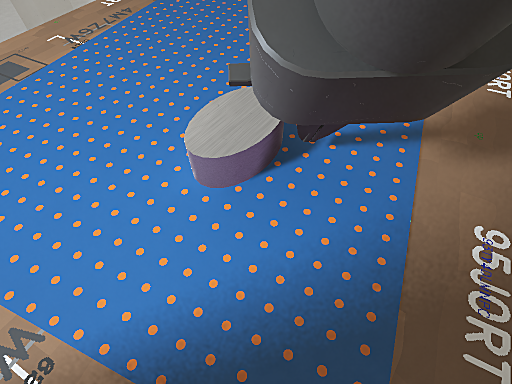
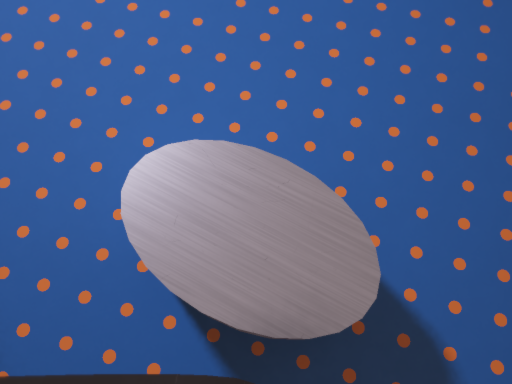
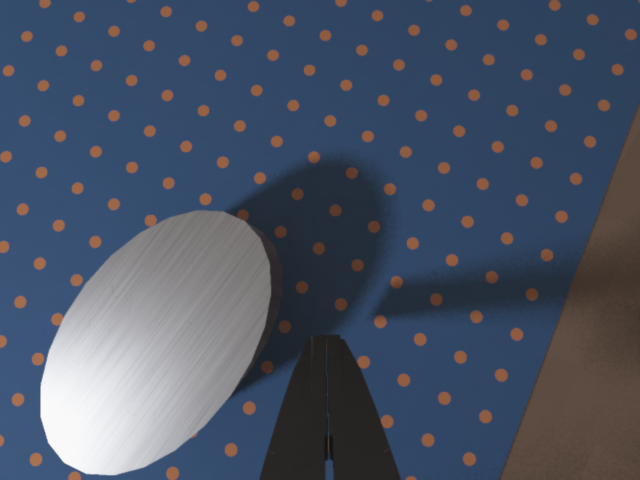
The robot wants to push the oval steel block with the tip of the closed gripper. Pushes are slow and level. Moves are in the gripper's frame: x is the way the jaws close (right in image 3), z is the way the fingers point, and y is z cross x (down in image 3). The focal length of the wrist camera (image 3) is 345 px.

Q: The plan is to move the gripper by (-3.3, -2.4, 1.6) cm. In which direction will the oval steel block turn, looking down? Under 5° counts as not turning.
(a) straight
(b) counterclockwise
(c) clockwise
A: b
